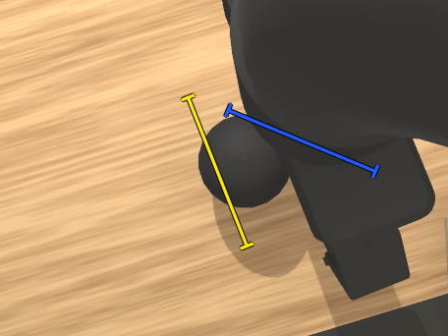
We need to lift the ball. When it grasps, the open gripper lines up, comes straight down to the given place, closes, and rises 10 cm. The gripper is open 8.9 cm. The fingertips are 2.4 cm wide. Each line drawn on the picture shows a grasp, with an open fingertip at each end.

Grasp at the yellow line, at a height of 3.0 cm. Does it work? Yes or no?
Yes
